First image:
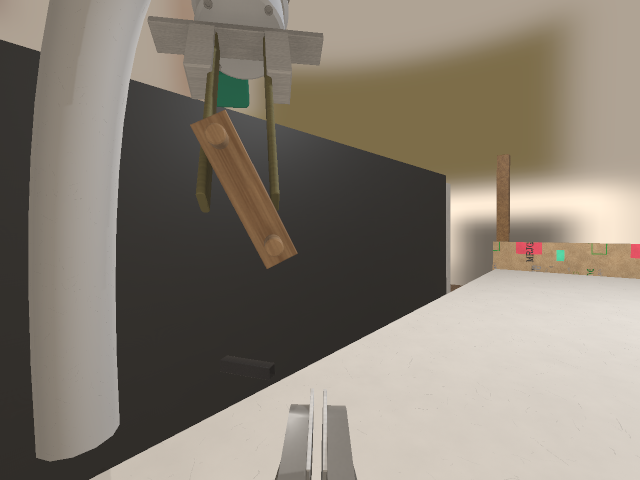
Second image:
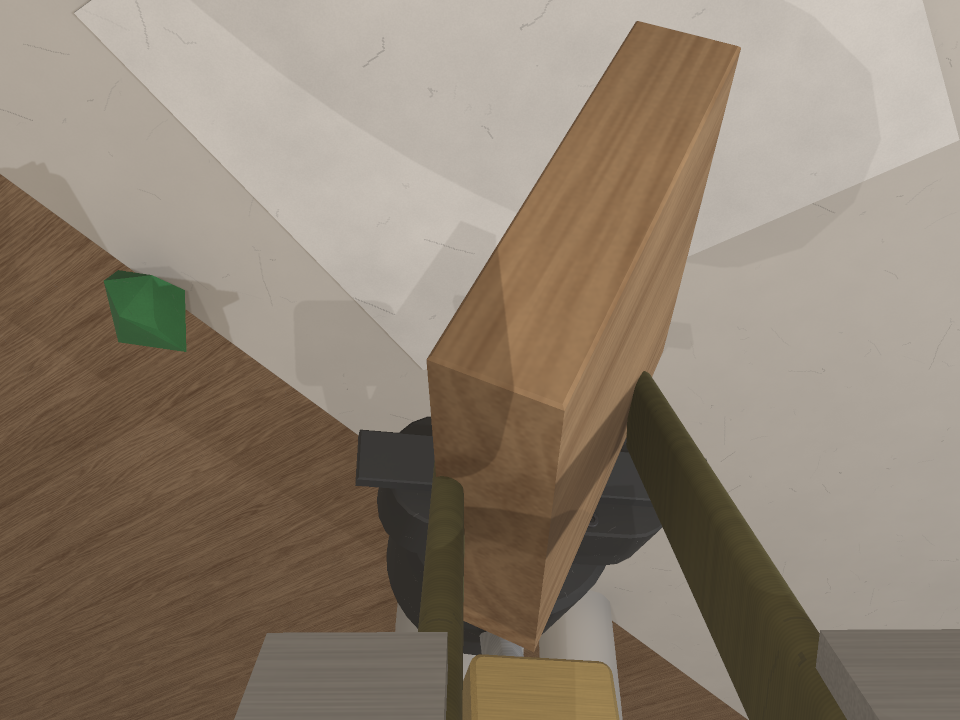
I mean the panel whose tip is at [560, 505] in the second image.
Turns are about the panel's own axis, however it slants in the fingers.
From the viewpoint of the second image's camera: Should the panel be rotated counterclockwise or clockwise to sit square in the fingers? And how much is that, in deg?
25 degrees counterclockwise

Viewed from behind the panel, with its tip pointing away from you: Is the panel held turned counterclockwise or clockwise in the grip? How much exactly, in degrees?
25 degrees clockwise
